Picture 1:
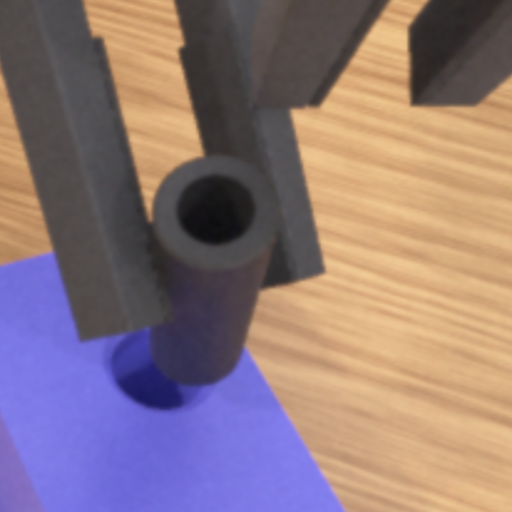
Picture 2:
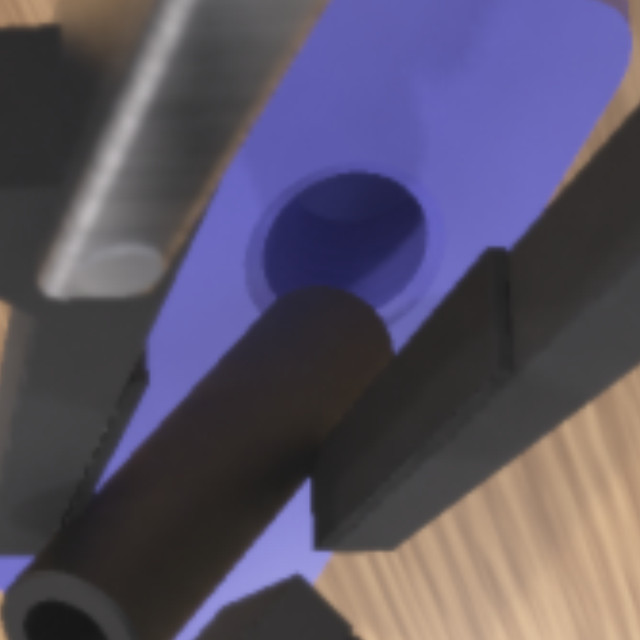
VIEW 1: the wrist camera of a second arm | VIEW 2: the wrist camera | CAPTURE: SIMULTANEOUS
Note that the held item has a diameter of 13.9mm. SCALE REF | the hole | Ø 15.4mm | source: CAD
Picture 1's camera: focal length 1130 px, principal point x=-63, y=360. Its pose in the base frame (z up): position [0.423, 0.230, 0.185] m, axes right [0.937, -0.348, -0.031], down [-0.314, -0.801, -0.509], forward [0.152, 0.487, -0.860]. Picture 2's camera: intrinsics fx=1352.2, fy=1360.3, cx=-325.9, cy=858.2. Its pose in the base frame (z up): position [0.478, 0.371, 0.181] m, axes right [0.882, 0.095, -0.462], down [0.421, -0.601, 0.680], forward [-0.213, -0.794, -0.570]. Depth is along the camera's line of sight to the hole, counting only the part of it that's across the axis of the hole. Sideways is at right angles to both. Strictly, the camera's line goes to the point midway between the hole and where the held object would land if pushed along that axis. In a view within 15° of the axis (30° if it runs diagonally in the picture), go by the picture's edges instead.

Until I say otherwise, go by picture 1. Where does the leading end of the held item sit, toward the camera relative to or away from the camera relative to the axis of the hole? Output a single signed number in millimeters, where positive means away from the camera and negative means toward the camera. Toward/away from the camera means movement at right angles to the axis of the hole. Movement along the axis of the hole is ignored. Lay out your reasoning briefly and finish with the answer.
Picture 1: leading end at x=195, y=342, hole at x=160, y=363
Picture 2: leading end at x=321, y=352, hole at x=341, y=256
Let g be the gap along the axis, d the offset away from picture 1's camera, and s the offset to the right in picture 1
s ≈ 3.6 mm
In picture 1 it looks 4.9 mm out along the axis: 0.58 g + 0.81 d - 0.01 s = 4.9
In picture 2 it looks 8.7 mm out along the axis: 0.42 g - 0.41 d + 0.81 s = 8.7
Solving: g = 11.6 mm, d = -2.2 mm
Answer: -2.2
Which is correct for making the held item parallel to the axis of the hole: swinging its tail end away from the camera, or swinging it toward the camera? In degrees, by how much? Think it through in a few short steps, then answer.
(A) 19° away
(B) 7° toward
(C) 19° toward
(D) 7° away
Leading end at x=195, y=342
30 mm back along its center line: x=206, y=267
If it were straight, that would be at x=256, y=212
The difference has a component of 59.7 px toward the camera
At about 5.98 px/mm, that's 59.7 / 5.98 = 10.0 mm
Its tail end leans asin(10.0 / 30) = 19° that way, so its leading end points away from the camera
Answer: A
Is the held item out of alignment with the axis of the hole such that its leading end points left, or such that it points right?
Right
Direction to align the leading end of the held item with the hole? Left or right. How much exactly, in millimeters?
3.6 mm left
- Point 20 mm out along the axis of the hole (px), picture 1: x=191, y=289
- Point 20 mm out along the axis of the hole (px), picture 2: x=324, y=355
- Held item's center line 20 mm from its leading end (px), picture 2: x=222, y=465
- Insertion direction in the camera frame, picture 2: [0.37, -0.72, 0.59]
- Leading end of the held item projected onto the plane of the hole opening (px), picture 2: x=331, y=297
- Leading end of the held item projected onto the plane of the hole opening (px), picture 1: x=177, y=382
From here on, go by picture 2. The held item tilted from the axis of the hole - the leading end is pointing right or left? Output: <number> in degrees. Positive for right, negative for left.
20
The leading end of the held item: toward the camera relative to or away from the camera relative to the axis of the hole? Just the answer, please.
Away
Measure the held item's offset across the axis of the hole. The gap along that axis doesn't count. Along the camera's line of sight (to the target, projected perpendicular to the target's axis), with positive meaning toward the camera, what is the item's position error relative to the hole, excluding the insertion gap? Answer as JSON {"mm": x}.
{"mm": -4.2}
